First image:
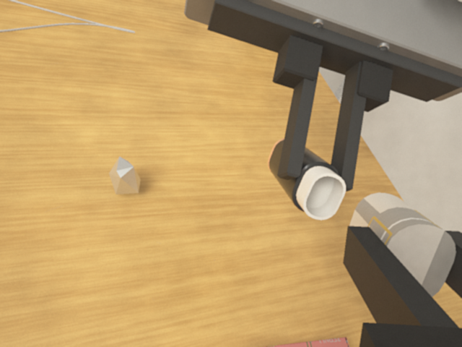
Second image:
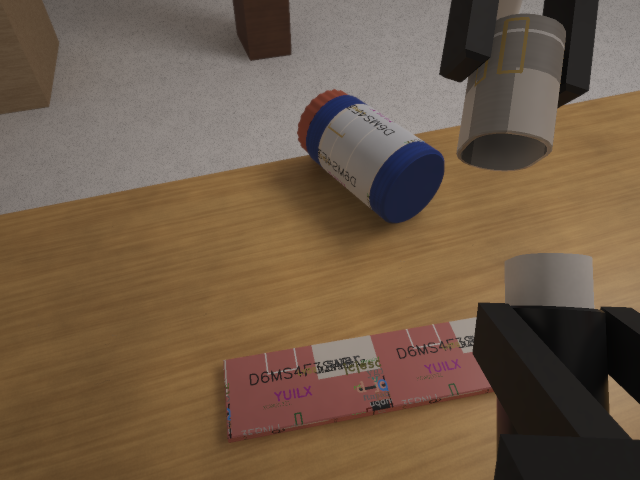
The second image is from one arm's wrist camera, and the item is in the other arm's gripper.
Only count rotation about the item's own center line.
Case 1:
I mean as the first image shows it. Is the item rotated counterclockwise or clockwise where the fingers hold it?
Clockwise
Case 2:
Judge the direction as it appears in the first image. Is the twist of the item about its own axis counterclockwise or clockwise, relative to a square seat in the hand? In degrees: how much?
Clockwise, 11°
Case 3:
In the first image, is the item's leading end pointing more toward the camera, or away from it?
Away
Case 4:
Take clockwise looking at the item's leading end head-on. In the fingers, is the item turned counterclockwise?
Yes
